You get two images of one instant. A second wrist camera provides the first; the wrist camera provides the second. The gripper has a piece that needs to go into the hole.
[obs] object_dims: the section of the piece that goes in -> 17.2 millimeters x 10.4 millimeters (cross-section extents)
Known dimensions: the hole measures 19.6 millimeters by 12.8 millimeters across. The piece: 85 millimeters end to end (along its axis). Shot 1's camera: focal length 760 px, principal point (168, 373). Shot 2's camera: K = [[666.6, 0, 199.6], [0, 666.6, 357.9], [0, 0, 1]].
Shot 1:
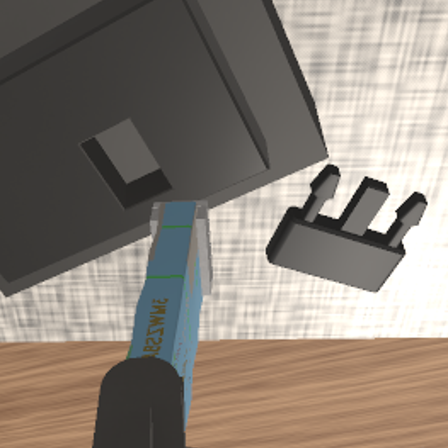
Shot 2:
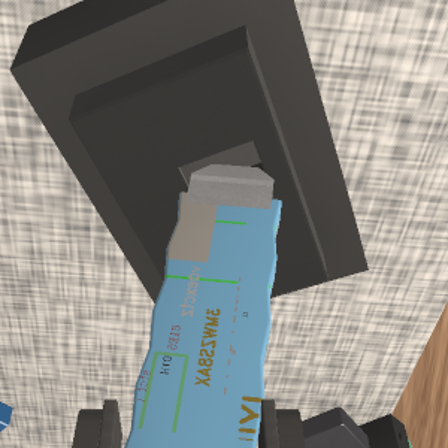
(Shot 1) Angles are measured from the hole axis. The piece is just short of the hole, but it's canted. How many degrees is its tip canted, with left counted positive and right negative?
-6°

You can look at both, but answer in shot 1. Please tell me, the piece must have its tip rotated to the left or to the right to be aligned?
To the left.

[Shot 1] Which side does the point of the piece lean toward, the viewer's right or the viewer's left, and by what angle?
The viewer's right, 6°

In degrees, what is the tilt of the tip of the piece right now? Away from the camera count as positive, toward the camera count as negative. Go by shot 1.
+7°

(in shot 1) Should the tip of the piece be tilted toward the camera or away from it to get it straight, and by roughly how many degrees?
Toward the camera, 7°

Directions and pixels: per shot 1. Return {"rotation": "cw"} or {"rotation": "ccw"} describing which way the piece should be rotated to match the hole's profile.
{"rotation": "ccw"}

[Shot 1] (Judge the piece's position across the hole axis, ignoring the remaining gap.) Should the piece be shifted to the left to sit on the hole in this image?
Yes

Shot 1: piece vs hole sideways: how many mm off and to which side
13 mm, right

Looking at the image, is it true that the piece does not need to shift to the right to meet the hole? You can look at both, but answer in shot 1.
Yes
